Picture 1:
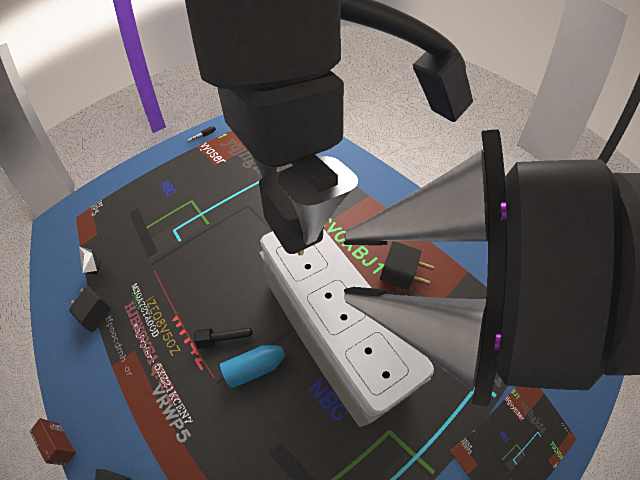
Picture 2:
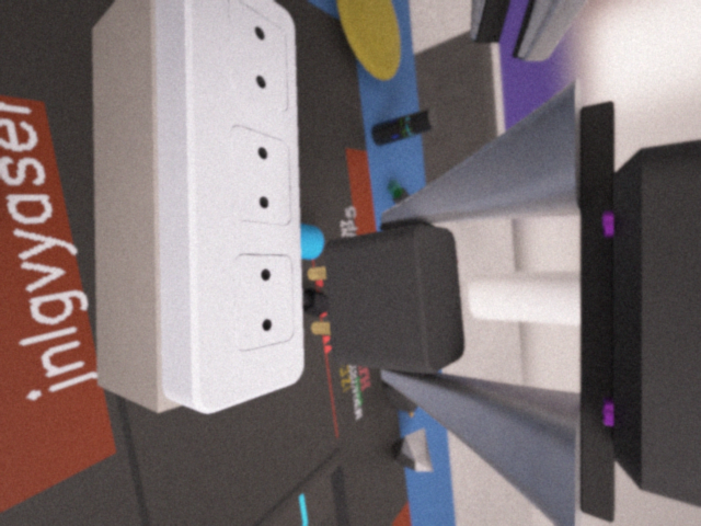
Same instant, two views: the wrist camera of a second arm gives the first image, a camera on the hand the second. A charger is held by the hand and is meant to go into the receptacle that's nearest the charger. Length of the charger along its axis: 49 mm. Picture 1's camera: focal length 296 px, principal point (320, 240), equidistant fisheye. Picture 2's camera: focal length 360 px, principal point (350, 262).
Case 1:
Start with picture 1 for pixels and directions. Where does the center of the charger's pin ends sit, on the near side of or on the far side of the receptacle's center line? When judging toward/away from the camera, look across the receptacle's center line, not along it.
Near side

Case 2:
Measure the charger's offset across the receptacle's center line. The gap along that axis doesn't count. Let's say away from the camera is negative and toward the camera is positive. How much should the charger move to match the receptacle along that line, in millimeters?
-2 mm

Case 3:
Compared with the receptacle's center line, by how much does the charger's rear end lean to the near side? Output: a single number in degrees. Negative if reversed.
3

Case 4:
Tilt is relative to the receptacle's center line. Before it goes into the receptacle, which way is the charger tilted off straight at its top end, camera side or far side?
Camera side

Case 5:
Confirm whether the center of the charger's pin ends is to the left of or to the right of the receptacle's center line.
Left

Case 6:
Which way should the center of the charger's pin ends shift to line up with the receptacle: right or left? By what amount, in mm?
4 mm right

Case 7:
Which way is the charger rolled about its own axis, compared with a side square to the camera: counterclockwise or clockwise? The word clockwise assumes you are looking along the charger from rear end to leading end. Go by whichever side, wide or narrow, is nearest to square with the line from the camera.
Counterclockwise
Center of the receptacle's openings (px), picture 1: (301, 257)
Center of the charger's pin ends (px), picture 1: (293, 243)
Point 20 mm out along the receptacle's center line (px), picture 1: (299, 240)
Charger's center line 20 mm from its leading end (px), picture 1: (292, 224)
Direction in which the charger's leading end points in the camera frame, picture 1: [-0.04, 0.59, 0.81]
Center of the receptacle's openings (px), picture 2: (266, 299)
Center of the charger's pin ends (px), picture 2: (313, 300)
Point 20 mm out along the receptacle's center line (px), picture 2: (304, 301)
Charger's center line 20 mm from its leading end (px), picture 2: (357, 298)
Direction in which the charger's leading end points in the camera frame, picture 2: [-0.78, 0.10, 0.61]
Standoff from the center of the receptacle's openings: 20 mm
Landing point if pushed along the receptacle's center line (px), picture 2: (275, 299)
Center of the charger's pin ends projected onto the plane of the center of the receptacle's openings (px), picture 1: (295, 259)
